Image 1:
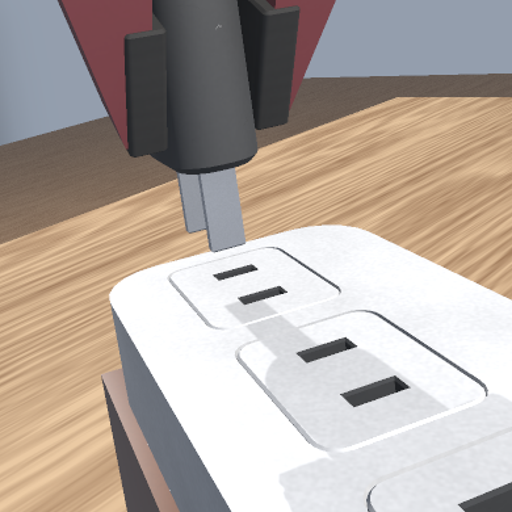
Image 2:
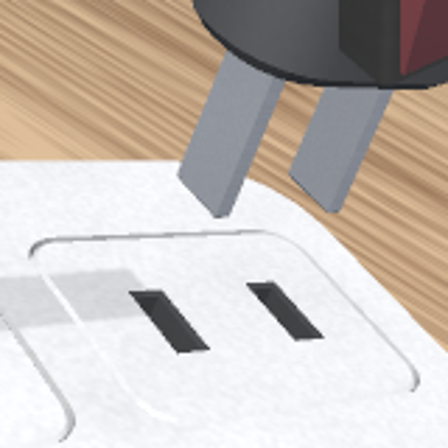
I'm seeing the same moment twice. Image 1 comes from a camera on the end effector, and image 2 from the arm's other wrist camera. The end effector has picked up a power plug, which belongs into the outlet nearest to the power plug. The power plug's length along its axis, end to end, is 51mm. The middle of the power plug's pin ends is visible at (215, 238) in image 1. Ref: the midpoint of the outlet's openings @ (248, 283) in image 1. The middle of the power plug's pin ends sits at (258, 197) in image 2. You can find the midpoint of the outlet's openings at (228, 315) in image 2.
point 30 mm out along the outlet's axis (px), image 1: (224, 123)
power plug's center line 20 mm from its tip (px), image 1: (198, 131)
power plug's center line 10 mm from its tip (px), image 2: (300, 99)
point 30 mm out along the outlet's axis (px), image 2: (359, 11)
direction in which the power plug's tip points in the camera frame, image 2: [-0.37, 0.88, 0.31]
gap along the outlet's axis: 9 mm
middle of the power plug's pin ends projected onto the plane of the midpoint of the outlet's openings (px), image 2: (221, 283)
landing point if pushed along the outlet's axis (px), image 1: (222, 285)
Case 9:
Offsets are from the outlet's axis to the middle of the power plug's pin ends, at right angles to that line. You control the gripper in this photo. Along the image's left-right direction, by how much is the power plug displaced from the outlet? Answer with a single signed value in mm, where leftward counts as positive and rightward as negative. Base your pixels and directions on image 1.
+5 mm
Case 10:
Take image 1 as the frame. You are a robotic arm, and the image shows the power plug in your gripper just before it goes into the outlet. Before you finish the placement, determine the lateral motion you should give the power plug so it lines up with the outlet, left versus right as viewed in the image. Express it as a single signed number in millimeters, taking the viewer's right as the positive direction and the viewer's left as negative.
+5 mm
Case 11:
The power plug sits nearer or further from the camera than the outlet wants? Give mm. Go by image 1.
Further, 1 mm.
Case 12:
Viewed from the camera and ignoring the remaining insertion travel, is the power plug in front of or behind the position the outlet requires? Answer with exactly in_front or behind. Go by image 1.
behind
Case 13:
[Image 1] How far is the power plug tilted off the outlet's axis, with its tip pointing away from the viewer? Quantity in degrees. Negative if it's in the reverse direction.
0
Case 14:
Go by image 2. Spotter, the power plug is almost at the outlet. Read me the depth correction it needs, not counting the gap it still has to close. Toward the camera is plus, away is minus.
+5 mm
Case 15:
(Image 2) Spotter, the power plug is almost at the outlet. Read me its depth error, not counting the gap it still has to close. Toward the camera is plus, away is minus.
-5 mm
